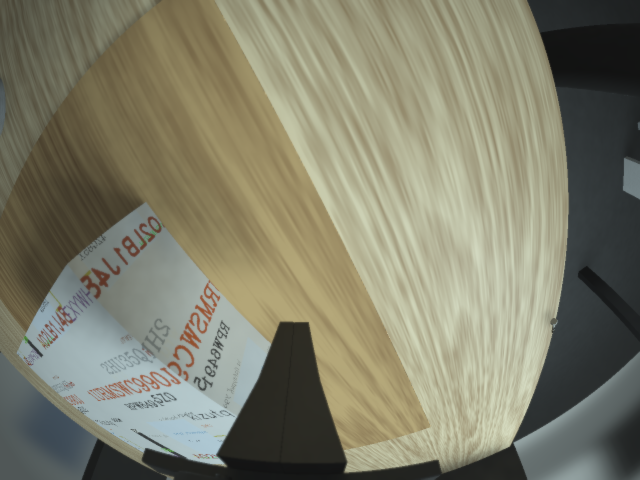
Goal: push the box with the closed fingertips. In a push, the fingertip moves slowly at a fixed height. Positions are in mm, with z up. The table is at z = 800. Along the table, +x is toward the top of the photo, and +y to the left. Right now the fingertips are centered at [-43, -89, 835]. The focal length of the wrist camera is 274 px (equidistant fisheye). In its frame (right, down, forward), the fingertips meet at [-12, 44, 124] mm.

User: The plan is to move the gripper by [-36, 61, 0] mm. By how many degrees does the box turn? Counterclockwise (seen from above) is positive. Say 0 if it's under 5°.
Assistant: 0

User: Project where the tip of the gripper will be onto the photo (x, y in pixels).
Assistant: [198, 367]

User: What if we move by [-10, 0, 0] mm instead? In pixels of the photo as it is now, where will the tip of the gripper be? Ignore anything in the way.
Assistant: [295, 345]

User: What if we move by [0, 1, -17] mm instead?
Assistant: [294, 309]

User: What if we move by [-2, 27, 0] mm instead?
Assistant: [240, 333]

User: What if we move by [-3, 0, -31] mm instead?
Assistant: [298, 296]

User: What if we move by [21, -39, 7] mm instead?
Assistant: [385, 307]

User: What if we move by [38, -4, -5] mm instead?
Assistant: [300, 257]
